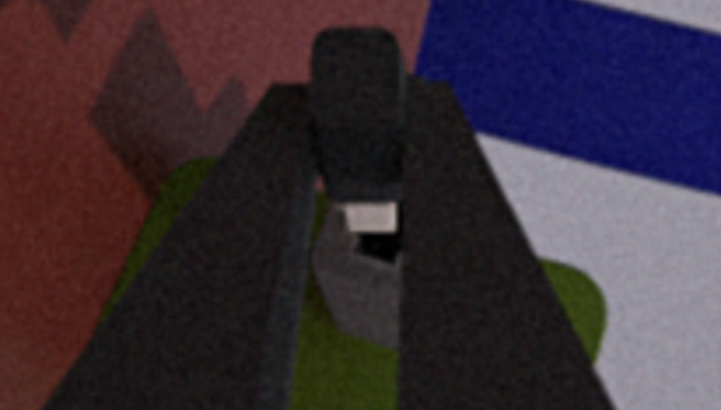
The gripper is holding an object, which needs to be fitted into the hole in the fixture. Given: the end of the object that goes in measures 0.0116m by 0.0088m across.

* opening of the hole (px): [385, 226]
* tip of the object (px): [373, 195]
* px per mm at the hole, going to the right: 6.0
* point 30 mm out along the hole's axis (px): [376, 163]
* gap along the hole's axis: 19.2 mm
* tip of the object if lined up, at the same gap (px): [380, 189]
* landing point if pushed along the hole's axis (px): [379, 232]

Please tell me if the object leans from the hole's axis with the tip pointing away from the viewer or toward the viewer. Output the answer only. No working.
toward

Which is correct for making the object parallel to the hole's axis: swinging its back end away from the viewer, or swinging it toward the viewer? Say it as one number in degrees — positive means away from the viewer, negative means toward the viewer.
-2

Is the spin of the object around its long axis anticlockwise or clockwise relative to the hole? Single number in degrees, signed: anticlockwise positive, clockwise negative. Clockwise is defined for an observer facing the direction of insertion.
+19

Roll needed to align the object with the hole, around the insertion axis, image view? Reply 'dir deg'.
cw 19

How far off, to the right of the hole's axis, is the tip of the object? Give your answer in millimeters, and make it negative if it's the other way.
-1.2

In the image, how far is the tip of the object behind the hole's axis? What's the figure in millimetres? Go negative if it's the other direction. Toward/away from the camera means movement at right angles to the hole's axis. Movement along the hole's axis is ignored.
-0.8
